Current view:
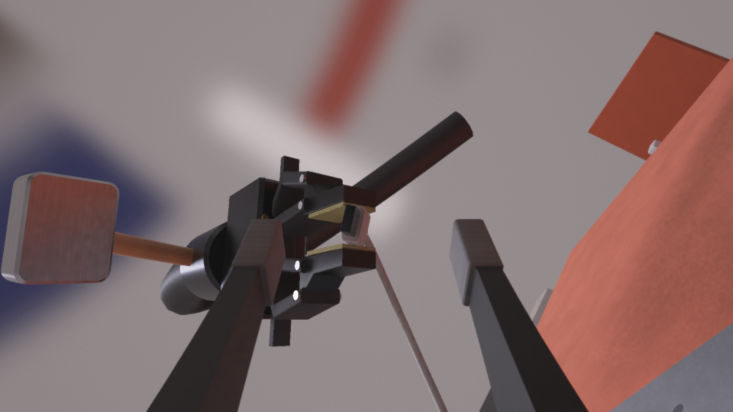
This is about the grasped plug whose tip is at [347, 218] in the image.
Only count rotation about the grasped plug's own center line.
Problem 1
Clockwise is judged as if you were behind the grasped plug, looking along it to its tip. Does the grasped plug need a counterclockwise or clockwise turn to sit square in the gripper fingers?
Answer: Clockwise
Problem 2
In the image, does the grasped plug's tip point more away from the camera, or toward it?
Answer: Toward
